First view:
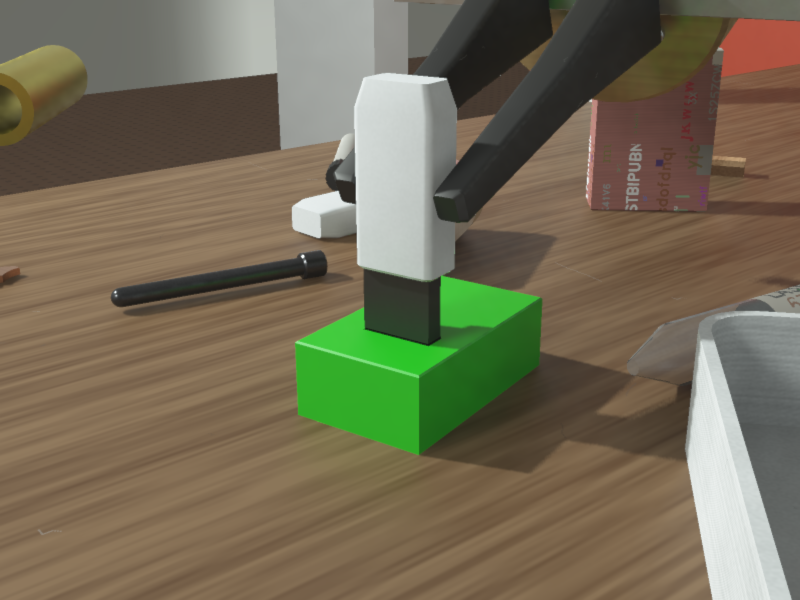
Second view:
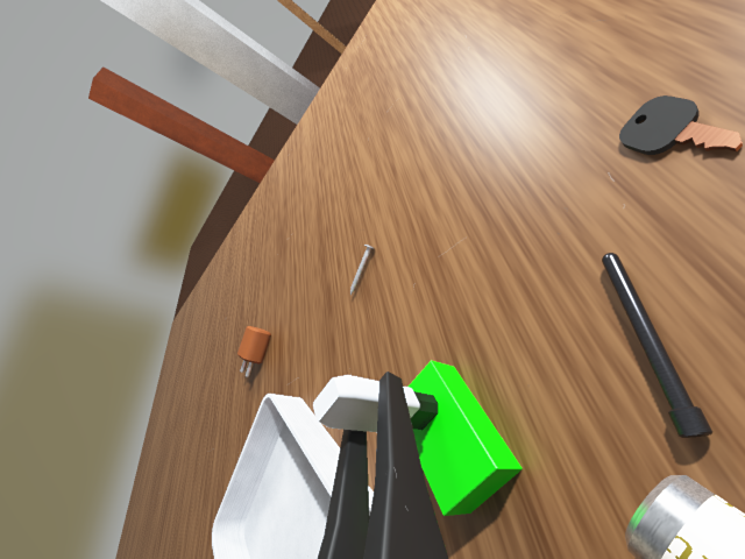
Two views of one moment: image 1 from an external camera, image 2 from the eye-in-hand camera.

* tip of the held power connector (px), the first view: (405,330)
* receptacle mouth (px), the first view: (406,331)
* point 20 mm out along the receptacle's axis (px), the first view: (405,245)
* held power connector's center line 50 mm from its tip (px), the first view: (405,103)
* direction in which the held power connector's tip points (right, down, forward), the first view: [0.01, 0.93, 0.36]
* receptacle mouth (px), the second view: (425,414)
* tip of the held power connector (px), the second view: (425,414)
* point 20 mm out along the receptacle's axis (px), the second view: (394,409)
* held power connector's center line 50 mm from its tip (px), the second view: (336,401)
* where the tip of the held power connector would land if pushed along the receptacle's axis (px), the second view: (426,414)
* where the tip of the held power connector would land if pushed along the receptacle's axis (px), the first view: (405,331)
